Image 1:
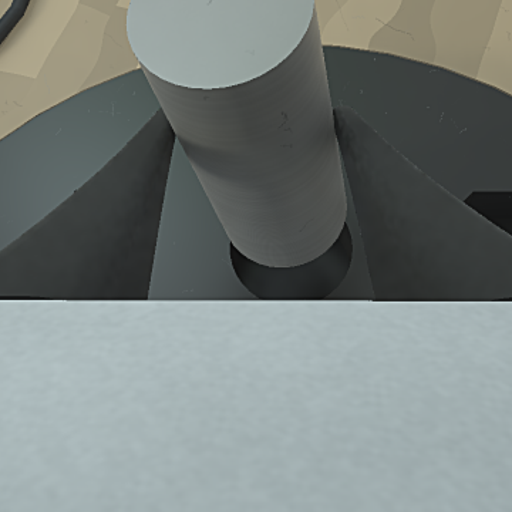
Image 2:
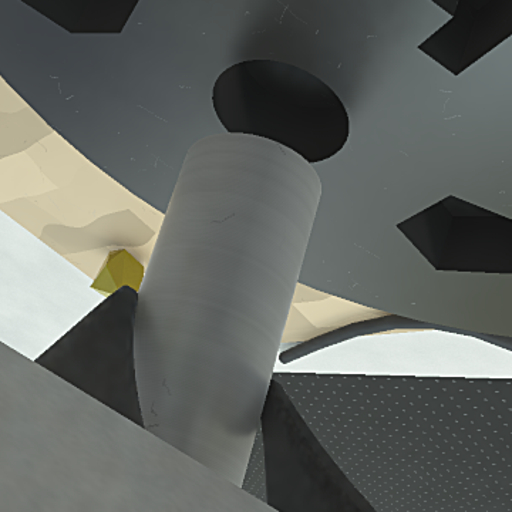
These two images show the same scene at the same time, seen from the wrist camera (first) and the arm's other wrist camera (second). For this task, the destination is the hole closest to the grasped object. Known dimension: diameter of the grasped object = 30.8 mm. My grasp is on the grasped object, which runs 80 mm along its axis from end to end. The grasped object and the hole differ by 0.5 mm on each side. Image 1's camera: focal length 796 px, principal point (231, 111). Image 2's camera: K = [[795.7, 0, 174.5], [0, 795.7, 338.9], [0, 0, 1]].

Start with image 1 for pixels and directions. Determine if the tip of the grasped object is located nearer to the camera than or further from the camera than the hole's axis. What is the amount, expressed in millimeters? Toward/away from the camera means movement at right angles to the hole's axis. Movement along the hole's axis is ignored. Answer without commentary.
further, 5 mm
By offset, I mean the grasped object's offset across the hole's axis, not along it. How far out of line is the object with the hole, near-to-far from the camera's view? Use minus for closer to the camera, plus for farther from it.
+5 mm
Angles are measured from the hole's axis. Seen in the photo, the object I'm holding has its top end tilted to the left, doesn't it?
Yes
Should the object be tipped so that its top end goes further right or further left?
right
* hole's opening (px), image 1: (290, 246)
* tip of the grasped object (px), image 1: (283, 207)
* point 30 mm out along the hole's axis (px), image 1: (286, 198)
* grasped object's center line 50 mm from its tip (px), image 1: (249, 103)
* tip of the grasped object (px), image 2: (252, 178)
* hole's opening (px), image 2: (279, 115)
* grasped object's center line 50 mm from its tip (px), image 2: (187, 385)
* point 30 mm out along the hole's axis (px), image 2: (232, 223)
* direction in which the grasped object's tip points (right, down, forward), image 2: [0.29, -0.89, 0.35]
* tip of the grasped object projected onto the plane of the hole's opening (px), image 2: (274, 127)
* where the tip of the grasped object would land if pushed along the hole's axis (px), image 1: (285, 230)
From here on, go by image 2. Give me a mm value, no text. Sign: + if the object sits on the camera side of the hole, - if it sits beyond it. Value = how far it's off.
-5
